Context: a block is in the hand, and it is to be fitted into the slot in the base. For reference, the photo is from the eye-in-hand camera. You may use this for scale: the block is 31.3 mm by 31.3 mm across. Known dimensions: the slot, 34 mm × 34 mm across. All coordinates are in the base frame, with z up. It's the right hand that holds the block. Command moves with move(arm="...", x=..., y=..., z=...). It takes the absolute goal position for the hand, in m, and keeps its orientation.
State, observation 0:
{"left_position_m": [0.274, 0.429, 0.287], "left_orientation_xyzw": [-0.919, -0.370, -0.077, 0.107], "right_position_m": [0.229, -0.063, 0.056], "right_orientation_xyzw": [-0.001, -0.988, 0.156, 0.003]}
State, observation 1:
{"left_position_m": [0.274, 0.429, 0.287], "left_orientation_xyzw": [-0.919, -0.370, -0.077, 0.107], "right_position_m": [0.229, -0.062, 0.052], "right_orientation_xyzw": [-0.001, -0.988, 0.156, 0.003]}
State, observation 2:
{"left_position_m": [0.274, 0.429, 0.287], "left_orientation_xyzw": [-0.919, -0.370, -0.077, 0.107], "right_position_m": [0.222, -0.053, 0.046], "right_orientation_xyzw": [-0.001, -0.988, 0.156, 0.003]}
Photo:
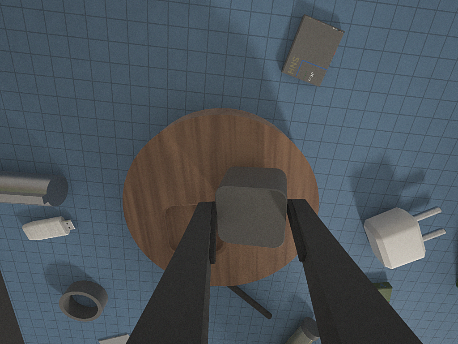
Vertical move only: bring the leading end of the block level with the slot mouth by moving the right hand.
move(arm="right", x=0.222, y=-0.053, z=0.039)
